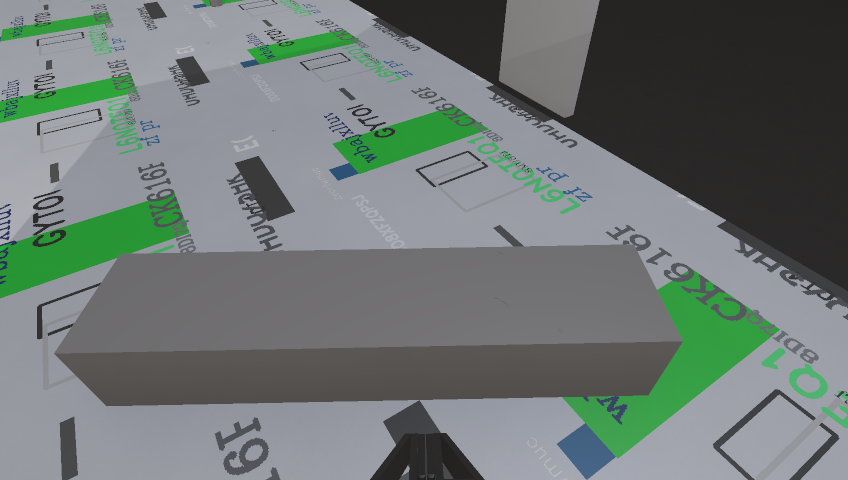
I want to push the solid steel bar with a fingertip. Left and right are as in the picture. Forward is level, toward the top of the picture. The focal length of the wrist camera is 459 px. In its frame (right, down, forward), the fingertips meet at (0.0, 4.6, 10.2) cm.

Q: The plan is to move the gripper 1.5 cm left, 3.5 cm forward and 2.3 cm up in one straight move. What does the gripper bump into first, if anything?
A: Nothing

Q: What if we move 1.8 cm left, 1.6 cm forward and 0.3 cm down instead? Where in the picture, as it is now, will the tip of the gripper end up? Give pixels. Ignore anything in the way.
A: (353, 385)

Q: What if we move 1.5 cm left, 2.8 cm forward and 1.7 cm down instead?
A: (375, 373)

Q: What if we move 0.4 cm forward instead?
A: (425, 428)

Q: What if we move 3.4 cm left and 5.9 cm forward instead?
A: (317, 256)
